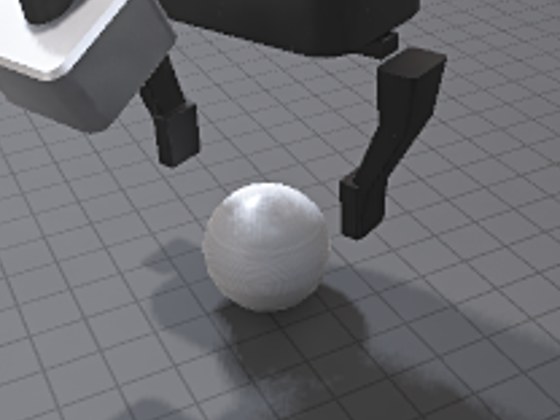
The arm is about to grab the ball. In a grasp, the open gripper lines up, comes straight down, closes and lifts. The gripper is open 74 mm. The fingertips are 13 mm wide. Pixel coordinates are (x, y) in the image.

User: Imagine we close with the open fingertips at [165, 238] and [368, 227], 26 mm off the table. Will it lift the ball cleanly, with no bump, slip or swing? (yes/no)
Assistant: yes
